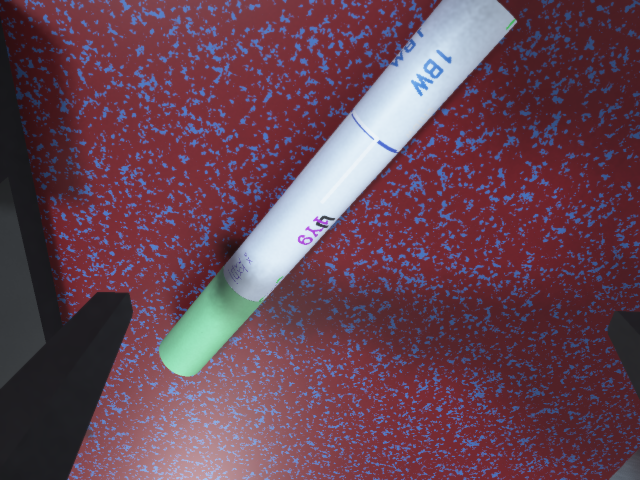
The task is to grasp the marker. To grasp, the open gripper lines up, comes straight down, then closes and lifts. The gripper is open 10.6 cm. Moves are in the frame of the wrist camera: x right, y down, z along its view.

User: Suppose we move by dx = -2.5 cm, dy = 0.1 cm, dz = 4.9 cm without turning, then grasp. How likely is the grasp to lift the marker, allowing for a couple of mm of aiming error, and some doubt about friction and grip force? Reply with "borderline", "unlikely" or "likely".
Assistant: borderline

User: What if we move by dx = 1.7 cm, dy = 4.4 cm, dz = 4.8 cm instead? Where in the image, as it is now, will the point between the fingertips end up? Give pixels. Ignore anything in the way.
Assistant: (410, 432)

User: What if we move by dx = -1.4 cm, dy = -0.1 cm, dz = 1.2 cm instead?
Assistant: (306, 301)

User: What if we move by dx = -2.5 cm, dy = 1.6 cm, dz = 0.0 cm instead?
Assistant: (256, 381)

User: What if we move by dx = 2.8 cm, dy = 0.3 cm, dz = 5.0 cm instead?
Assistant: (444, 300)
